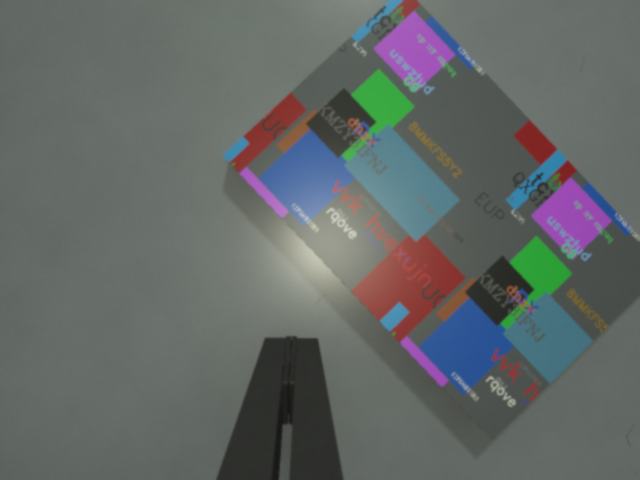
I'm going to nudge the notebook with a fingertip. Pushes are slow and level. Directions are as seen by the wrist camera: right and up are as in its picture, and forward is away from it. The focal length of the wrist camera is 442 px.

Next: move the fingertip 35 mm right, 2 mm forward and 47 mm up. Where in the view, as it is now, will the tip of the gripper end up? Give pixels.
(390, 222)

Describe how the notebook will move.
It slides, and turns clockwise by about 10° (seen from above).

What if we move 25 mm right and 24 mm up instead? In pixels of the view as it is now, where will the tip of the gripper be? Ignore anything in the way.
(361, 287)
